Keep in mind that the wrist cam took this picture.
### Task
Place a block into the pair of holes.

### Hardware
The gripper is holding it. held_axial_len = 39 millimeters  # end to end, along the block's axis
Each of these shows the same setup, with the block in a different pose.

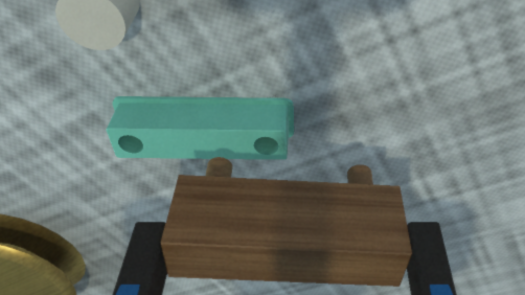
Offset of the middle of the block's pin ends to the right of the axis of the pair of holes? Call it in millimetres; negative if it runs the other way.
33
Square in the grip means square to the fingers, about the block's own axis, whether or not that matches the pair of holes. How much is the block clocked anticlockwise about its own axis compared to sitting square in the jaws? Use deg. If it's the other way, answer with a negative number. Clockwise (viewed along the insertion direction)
-4
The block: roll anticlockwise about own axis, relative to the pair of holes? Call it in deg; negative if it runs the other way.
-4
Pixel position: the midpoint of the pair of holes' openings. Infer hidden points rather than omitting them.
(198, 145)

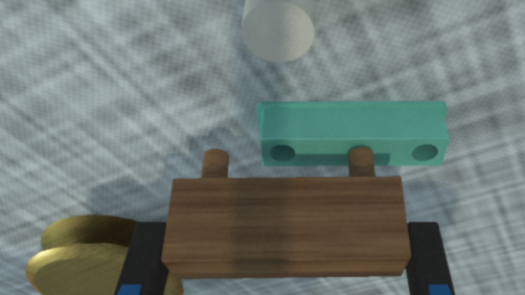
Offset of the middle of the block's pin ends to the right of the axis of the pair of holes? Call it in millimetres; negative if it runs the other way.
-22
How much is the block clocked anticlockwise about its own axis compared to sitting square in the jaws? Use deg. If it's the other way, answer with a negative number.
0
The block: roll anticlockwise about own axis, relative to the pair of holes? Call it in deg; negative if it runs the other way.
0
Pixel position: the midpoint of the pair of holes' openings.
(353, 153)

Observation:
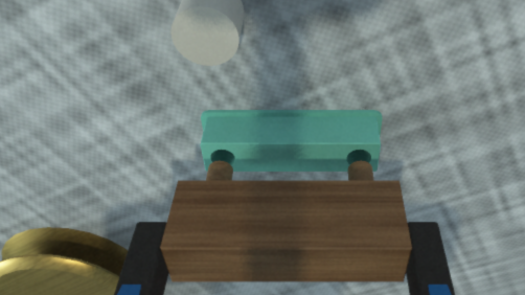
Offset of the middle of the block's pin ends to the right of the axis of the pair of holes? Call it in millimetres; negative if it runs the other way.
0
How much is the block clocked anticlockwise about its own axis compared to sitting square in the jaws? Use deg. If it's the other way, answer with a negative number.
0
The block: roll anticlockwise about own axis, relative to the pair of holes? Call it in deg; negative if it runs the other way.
0
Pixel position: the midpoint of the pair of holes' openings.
(290, 158)

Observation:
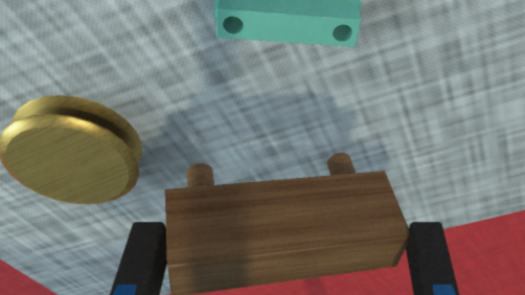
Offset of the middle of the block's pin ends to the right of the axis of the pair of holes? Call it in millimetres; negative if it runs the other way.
-7
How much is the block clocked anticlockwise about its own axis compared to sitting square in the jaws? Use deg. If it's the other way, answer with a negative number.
-8
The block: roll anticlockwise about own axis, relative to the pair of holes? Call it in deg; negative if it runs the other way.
-1
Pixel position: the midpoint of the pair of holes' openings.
(288, 29)

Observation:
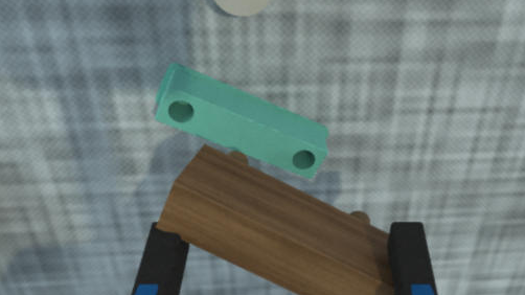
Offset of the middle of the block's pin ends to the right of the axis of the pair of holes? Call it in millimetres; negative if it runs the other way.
18
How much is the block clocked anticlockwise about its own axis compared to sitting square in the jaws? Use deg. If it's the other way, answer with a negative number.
-25
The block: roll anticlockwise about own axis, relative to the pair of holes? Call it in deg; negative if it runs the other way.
3
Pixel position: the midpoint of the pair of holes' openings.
(245, 136)

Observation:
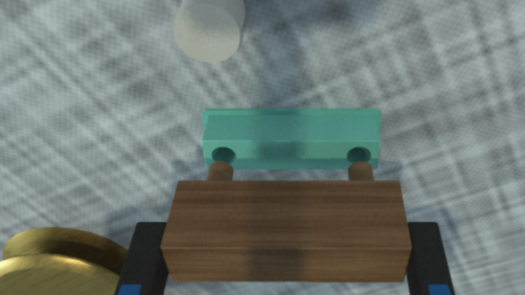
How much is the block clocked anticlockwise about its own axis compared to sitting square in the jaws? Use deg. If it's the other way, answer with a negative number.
0
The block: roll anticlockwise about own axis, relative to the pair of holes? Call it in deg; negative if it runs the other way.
0
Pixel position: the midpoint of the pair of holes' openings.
(291, 155)

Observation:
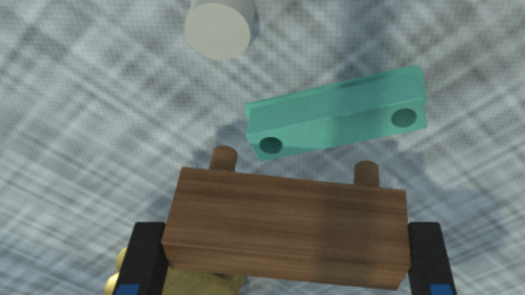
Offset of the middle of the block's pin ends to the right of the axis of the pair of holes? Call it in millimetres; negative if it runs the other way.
-13
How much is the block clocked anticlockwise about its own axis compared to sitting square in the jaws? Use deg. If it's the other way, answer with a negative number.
-5
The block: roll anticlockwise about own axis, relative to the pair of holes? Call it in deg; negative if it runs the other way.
-22
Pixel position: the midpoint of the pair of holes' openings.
(335, 132)

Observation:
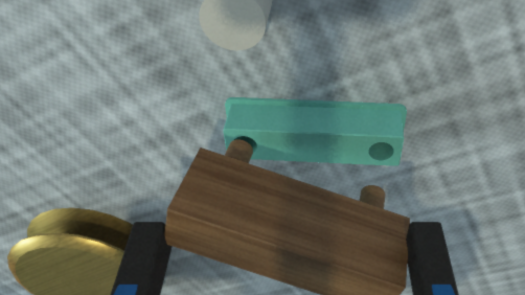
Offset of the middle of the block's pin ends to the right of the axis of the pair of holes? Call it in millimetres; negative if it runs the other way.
-1
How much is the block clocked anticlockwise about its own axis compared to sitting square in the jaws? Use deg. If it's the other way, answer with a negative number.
-15
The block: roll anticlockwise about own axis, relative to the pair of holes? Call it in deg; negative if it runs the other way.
-15
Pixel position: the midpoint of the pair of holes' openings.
(312, 148)
